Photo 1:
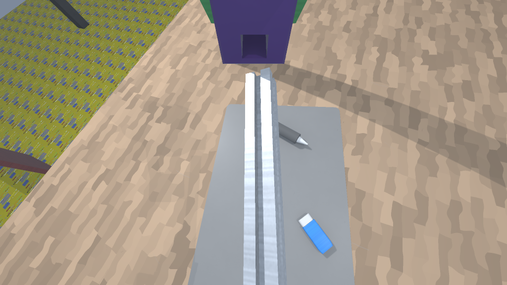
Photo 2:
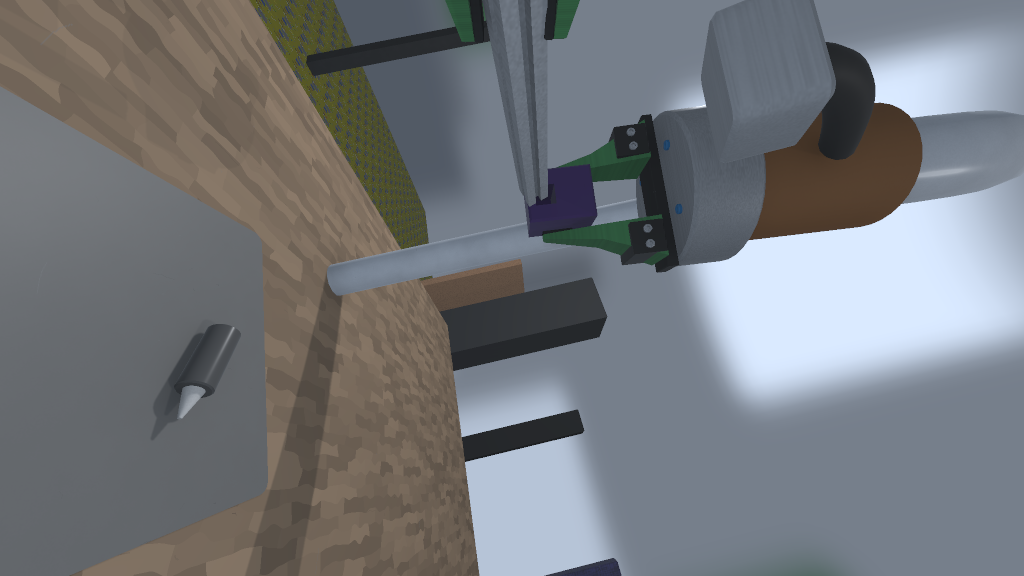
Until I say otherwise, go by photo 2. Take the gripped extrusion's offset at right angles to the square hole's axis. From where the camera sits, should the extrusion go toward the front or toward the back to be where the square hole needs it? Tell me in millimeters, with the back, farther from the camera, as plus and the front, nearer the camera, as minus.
+4.4 mm
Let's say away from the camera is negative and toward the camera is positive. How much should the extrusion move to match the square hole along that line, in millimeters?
-4.4 mm
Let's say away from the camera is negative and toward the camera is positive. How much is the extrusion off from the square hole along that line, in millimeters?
+4.4 mm
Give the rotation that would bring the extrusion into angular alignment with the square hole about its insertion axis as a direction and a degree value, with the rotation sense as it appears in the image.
clockwise 22 deg
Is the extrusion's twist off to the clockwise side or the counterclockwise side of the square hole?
counterclockwise
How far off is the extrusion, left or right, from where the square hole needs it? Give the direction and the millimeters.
5.7 mm left
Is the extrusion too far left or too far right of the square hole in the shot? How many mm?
Left, 5.7 mm
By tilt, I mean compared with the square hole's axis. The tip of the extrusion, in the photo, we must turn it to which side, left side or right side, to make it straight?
left
